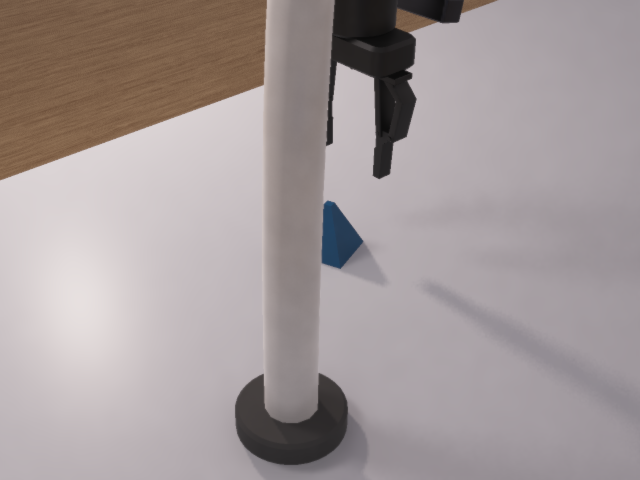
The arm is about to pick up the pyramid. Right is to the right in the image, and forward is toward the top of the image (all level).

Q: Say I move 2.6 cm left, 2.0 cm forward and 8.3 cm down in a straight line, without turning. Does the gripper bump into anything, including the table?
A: Yes
